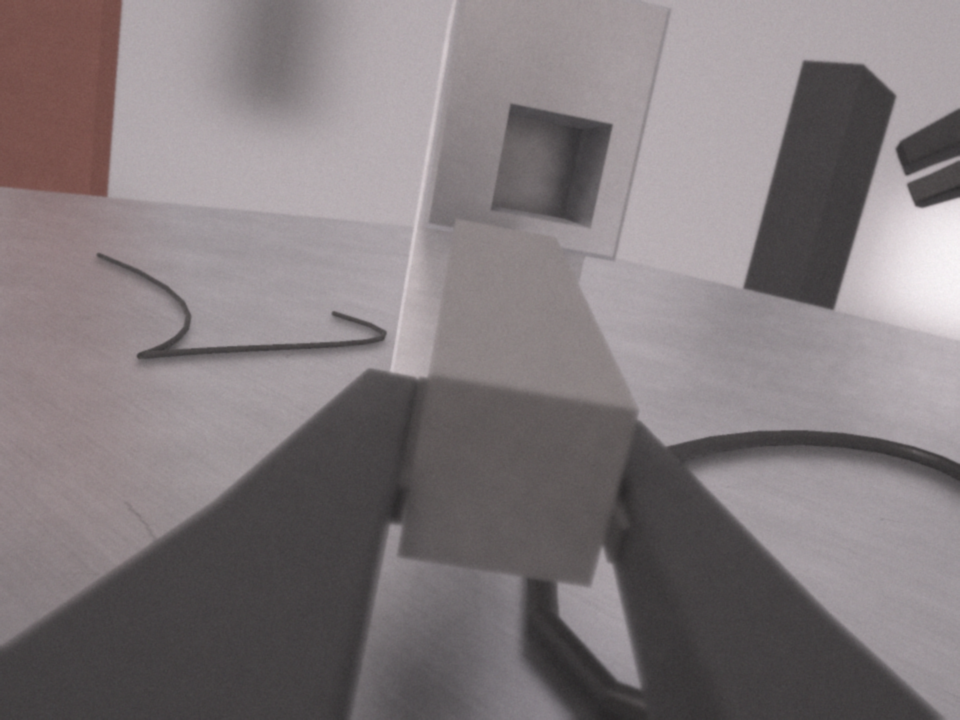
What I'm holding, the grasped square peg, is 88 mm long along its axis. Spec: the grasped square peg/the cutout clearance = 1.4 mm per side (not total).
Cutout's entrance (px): x=551, y=167
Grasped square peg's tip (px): x=496, y=277
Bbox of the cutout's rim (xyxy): [490, 103, 613, 228]
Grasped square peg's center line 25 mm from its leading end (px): x=499, y=311
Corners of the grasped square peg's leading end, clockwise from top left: x=455, y=218, x=556, y=237, x=535, y=332, x=438, y=315
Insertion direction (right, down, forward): [-0.09, -0.25, 0.97]
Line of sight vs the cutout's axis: 10°
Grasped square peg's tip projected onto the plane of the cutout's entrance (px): x=487, y=265

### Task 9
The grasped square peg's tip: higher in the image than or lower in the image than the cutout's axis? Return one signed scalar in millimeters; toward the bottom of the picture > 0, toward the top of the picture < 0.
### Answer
21.6

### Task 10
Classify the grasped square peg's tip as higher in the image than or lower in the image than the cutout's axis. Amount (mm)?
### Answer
21.6 mm lower

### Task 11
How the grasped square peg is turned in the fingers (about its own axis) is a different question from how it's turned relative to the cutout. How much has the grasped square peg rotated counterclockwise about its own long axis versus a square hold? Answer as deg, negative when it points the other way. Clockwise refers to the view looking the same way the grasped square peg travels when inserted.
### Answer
1

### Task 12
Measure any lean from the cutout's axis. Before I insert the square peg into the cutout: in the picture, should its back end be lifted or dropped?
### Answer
Lifted

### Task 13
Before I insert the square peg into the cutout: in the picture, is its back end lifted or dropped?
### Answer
Dropped

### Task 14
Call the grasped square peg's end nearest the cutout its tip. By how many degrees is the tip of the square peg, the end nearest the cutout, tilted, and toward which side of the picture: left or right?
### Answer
5° to the right

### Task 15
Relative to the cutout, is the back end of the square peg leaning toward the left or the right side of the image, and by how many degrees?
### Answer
Toward the left side, 5 degrees
